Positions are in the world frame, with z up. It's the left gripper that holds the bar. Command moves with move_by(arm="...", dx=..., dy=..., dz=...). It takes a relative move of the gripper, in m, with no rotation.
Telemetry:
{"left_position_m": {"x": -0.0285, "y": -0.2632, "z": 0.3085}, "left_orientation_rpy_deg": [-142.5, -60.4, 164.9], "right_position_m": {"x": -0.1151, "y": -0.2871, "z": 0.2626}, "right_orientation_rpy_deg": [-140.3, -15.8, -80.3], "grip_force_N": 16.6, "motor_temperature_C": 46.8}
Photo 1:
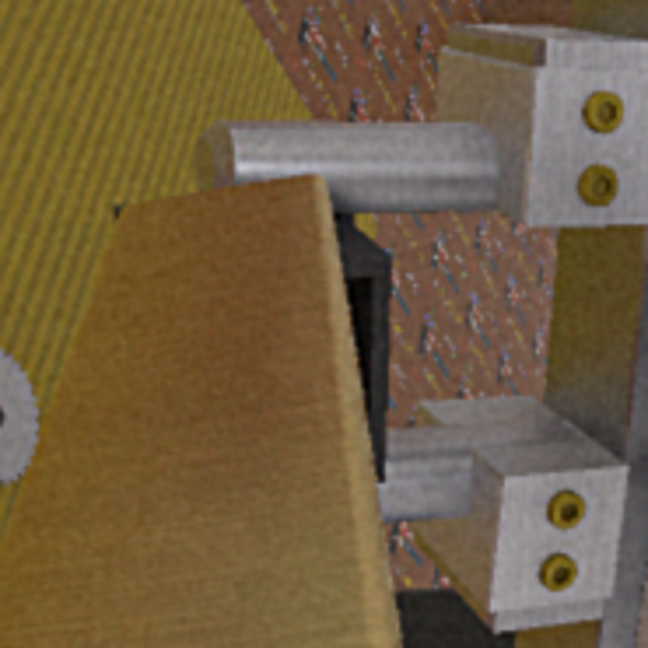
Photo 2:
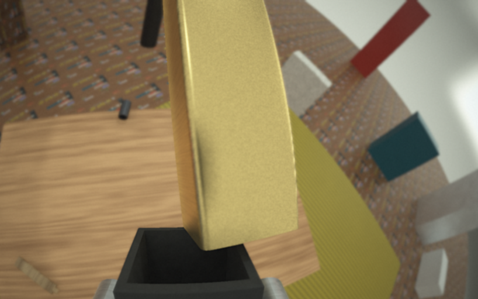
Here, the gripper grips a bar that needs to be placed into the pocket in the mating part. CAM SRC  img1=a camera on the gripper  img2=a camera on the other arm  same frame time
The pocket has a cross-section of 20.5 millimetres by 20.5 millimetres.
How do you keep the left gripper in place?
move_by(arm="left", dx=0.0000, dy=0.0000, dz=0.0000)
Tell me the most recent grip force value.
16.6 N
